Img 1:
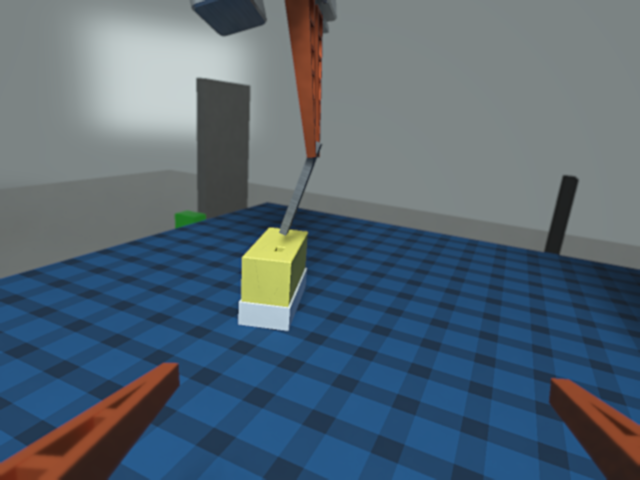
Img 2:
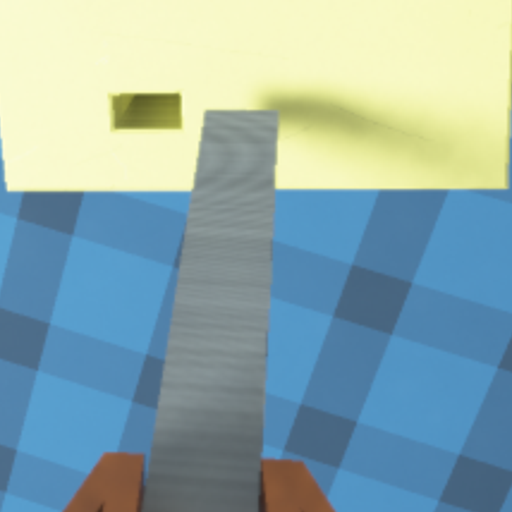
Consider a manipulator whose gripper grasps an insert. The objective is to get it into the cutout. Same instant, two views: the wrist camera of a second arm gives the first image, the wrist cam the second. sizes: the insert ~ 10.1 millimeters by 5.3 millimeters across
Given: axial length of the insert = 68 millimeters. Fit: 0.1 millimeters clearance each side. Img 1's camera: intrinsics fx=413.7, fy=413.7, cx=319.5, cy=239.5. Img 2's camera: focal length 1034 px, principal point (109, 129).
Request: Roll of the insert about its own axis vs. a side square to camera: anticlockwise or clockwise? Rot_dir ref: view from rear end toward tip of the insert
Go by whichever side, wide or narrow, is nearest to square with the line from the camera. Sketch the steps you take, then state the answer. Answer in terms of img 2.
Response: Across its tip, its midline runs from (204, 124) to (278, 126)
Square to the camera, that would run from (204, 121) to (278, 128)
So it's rolled about 5° anticlockwise
=> anticlockwise
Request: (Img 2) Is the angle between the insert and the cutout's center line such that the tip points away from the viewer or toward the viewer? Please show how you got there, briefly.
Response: Tip at (241, 125)
50 mm back along its center line: (212, 411)
If it were straight, that would be at (208, 287)
The difference has a component of 126.5 px away from the viewer
At about 9.17 px/mm, that's 126.5 / 9.17 = 13.8 mm
Its rear end leans asin(13.8 / 50) = 16° that way, so its tip points toward the viewer
=> toward
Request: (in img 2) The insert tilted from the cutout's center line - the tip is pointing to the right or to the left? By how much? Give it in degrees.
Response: 6° left
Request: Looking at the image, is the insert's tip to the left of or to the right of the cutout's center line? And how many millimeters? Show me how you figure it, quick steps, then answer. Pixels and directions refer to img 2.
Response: Tip at (241, 125), cutout at (146, 112)
Gap along the axis ≈ 8.0 mm
Pushed straight in, it lands at (244, 108)
Its miss has a component of 90.9 px to the right
Scale that way ≈ 6.84 px/mm
Offset = 90.9 / 6.84 = 13.3 mm
=> 13.3 mm right
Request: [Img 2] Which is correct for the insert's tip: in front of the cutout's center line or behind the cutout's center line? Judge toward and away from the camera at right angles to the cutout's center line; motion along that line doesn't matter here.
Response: in front
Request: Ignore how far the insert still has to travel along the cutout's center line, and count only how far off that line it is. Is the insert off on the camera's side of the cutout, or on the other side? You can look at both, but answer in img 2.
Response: the camera's side
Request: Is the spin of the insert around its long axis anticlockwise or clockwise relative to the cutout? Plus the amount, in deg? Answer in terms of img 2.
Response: 3° clockwise
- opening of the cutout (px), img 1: (279, 249)
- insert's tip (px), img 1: (283, 232)
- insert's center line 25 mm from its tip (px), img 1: (295, 201)
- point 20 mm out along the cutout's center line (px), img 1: (280, 221)
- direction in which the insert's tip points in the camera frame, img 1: [-0.36, 0.88, 0.31]
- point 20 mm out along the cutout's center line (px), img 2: (124, 156)
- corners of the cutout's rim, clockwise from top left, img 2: (111, 95), (180, 93), (182, 129), (113, 130)
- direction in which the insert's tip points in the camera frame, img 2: [0.16, -0.57, 0.81]
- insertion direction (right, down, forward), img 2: [0.18, -0.30, 0.94]
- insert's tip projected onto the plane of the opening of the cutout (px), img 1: (283, 243)
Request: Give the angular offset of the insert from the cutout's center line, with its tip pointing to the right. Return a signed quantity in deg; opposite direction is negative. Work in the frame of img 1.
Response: -17
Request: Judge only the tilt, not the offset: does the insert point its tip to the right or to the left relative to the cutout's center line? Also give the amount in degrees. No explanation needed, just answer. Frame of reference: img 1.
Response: 17° left
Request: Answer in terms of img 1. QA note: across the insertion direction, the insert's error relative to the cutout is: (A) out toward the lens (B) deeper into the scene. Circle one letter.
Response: B
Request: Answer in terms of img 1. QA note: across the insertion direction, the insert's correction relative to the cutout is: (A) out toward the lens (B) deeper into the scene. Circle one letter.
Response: A
